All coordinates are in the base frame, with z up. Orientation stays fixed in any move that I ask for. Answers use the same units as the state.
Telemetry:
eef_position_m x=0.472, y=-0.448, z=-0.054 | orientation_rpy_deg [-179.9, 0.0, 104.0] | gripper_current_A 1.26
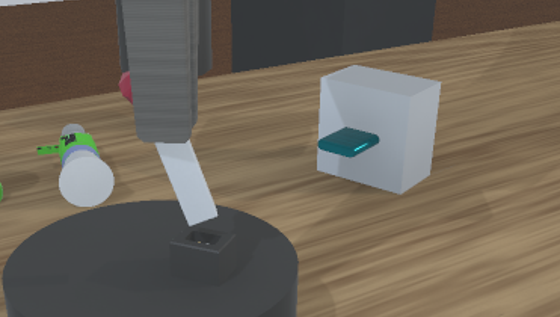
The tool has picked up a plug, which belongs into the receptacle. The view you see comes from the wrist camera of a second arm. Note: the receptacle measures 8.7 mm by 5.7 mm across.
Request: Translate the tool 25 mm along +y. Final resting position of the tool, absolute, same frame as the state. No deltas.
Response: x=0.472, y=-0.423, z=-0.054
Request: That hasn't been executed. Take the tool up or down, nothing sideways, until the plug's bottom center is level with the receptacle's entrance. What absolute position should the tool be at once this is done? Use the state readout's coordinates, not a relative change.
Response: x=0.472, y=-0.448, z=-0.060
